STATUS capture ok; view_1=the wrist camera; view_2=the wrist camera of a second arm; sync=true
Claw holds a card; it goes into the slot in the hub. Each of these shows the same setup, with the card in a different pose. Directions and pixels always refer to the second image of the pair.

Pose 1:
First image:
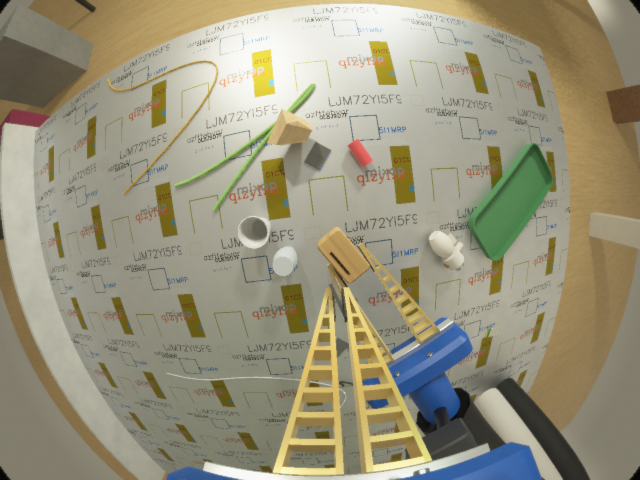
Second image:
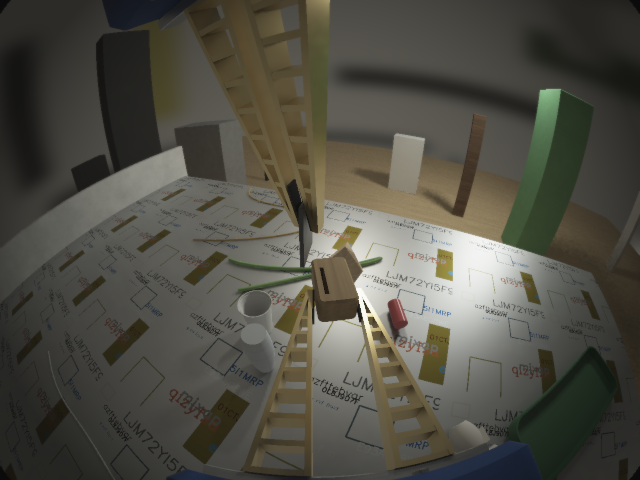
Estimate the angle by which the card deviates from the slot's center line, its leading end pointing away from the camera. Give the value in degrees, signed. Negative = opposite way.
-1
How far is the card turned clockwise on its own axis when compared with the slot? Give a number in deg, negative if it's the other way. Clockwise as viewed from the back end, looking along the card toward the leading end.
16
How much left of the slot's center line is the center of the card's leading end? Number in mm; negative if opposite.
9.8

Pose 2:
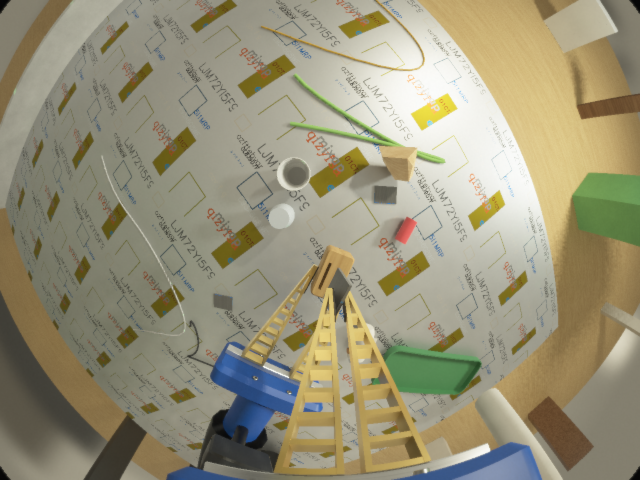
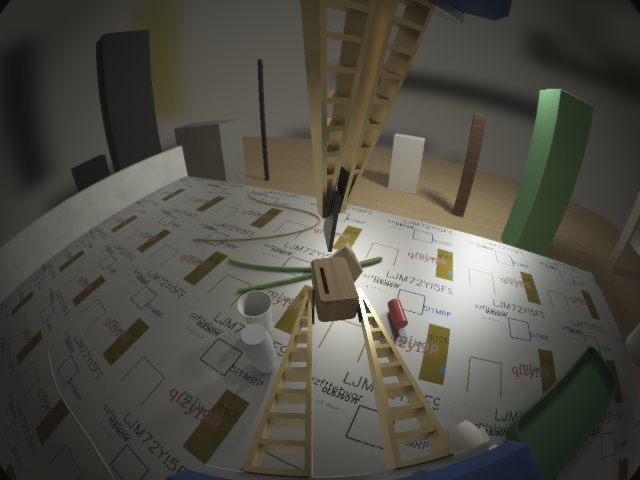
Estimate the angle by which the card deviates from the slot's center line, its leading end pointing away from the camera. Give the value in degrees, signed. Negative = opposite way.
-1
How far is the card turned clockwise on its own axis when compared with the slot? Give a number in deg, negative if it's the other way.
2
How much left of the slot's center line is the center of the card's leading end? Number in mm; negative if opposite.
-1.2

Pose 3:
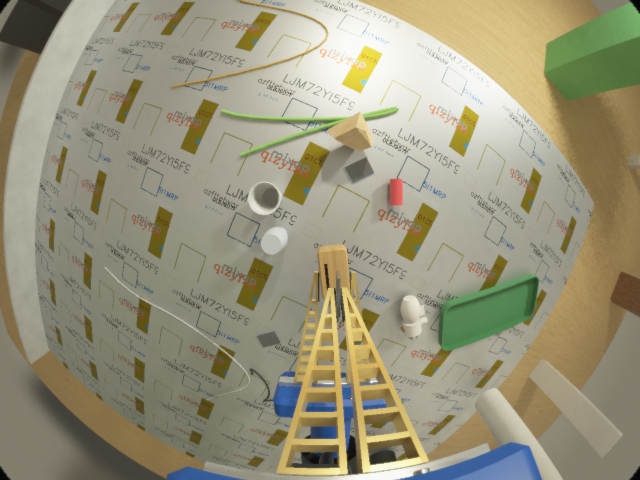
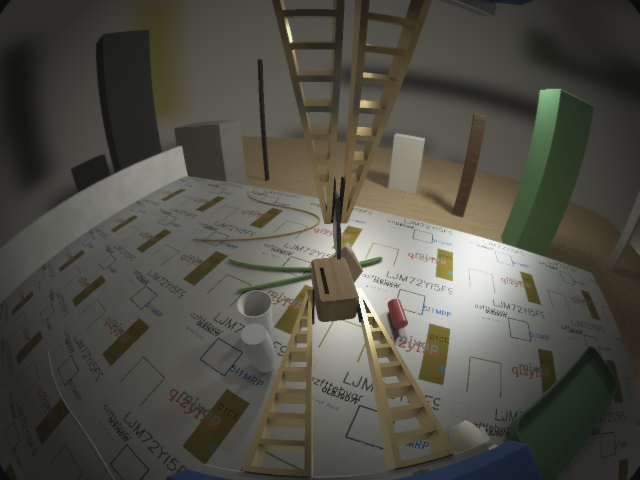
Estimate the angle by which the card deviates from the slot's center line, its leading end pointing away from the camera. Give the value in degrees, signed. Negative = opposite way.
-7
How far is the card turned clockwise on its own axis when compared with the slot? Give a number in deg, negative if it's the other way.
6
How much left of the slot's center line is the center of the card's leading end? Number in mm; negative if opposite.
-6.7

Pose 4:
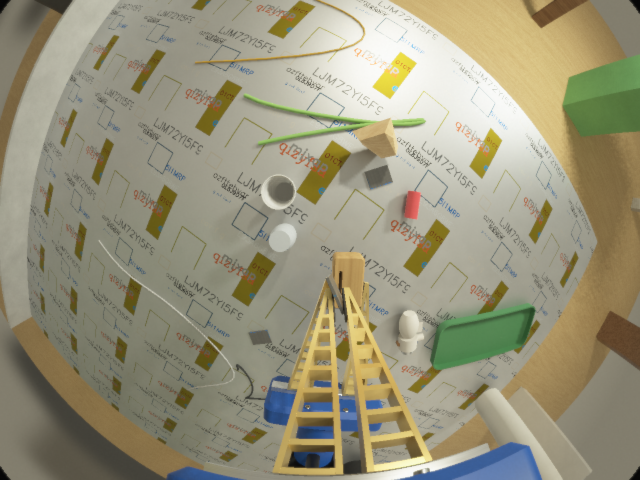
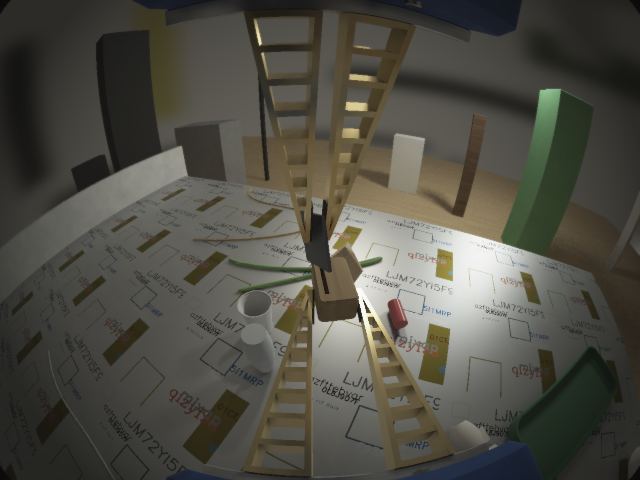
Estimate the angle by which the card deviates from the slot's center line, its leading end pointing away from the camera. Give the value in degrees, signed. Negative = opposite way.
-12
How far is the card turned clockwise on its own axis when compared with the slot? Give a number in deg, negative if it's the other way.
-26
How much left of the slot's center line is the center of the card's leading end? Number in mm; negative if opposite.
3.4

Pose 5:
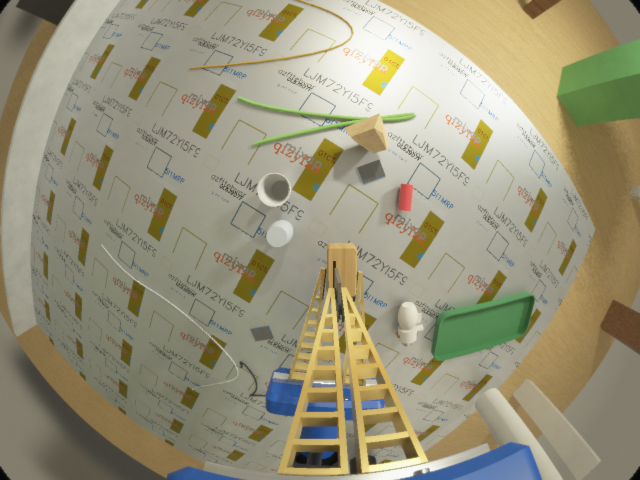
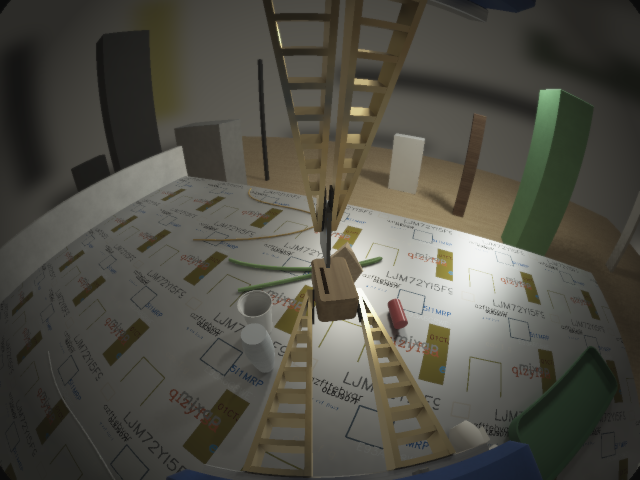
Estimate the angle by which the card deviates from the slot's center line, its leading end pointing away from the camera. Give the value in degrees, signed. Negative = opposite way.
0
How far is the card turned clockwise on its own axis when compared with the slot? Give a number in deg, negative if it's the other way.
0
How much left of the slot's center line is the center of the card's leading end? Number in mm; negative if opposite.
0.0
